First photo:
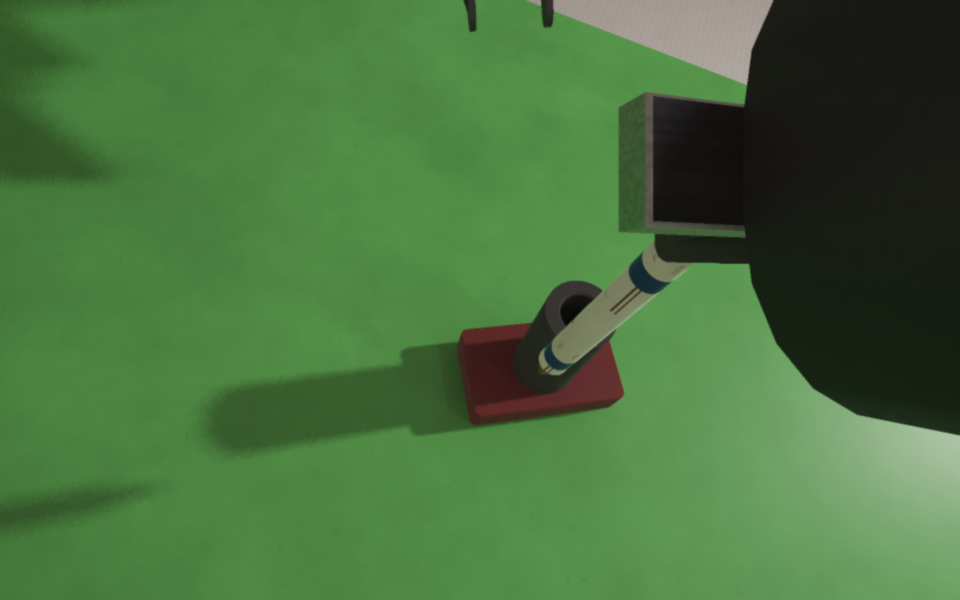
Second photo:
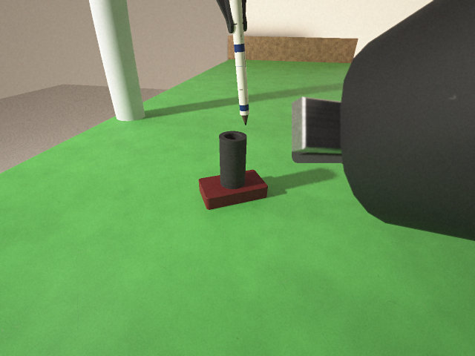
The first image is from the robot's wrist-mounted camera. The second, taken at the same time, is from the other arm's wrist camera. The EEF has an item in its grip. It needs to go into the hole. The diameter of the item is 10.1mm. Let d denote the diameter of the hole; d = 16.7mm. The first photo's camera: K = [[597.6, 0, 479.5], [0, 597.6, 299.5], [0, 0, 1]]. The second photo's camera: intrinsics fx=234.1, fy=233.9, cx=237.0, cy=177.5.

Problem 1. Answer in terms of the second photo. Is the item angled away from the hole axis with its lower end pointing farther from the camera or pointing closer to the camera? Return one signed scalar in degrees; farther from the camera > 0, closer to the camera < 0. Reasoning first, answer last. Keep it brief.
If it were straight, the item would be seen about 71° from end-on
It's seen about 69° from end-on
Its top leans 71 - 69 = 2° closer to the camera, so its lower end points farther from the camera
Answer: 2
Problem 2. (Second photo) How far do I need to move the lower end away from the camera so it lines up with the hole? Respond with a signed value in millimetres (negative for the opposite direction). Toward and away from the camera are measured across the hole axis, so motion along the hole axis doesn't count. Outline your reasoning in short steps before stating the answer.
The second photo: lower end at [245, 125], hole at [233, 135]
The first photo: lower end at [538, 373], hole at [581, 313]
Let g be the gap along the axis, d the offset away from the second photo's camera, and s the offset to the right in the second photo
s ≈ 13.4 mm
In the second photo it looks 12.0 mm out along the axis: 0.93 g + 0.37 d - 0.01 s = 12.0
In the first photo it looks -26.1 mm out along the axis: 0.52 g - 0.76 d - 0.38 s = -26.1
Solving: g = 1.6 mm, d = 28.7 mm
Answer: -28.7
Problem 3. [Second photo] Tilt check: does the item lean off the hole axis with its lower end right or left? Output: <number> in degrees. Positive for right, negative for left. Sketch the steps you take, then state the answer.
Lower end at [245, 125]
50 mm back along its center line: [241, 78]
If it were straight, that would be at [247, 77]
The difference has a component of 5.5 px left
At about 0.99 px/mm, that's 5.5 / 0.99 = 5.6 mm
Its top leans asin(5.6 / 50) = 6° that way, so its lower end points right
Answer: 6
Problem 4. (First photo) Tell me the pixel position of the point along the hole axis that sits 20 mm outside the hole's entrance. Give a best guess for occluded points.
[599, 289]
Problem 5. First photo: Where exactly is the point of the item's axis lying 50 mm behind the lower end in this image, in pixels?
[603, 315]
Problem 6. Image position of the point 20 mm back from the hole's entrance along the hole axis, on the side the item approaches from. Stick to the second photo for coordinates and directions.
[233, 116]
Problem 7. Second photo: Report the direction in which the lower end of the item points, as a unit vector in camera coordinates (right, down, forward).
[0.10, 0.83, 0.55]
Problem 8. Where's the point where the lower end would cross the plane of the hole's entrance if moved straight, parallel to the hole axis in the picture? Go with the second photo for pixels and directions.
[245, 126]
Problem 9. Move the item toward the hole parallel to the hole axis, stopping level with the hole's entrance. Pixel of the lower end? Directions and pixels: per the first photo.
[537, 375]
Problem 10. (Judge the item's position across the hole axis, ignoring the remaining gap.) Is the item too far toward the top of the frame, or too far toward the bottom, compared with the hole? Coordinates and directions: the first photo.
Too far toward the bottom
